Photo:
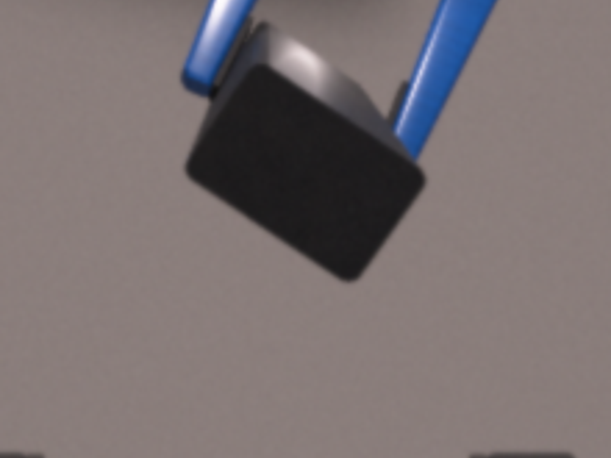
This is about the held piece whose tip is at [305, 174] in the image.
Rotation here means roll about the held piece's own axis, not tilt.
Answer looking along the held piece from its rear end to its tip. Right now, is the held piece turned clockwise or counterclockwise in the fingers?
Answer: Counterclockwise
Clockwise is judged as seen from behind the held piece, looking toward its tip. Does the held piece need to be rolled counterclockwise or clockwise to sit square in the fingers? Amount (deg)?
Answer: Clockwise, 12°
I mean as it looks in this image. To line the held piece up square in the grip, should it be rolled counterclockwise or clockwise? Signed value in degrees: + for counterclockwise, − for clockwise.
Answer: +12
